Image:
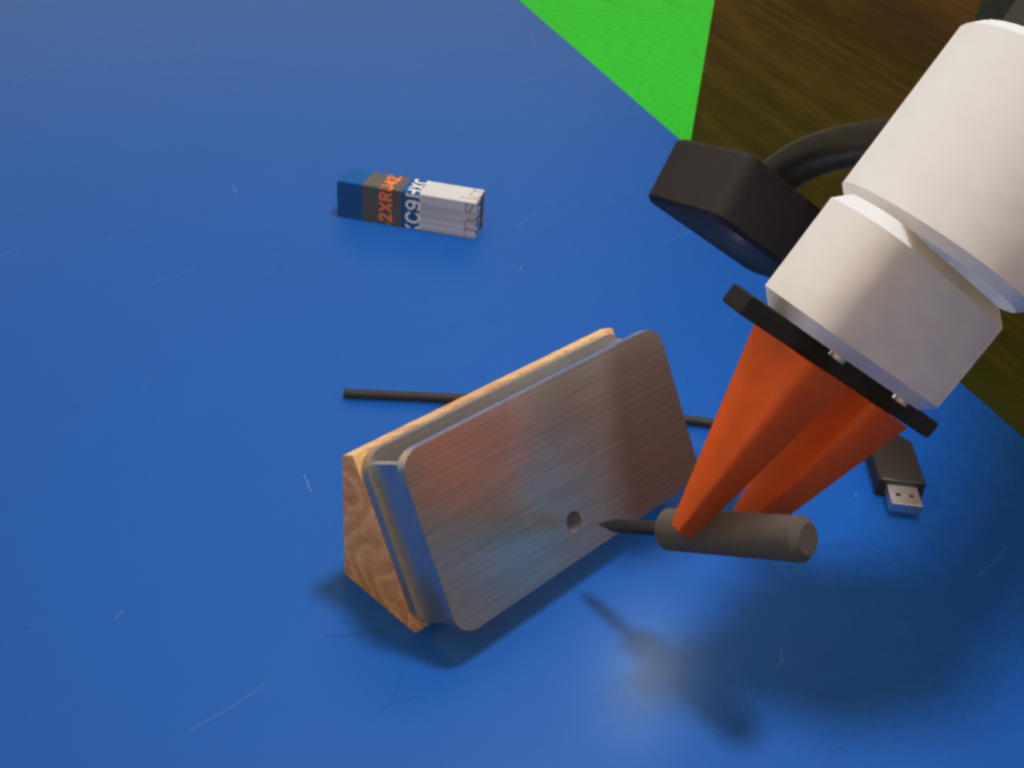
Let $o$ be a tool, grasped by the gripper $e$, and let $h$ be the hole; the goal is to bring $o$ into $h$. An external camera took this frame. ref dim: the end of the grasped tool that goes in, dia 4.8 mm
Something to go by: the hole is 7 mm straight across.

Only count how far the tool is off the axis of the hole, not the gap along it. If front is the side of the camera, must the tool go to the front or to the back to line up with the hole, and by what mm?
To the front, 2.7 mm.
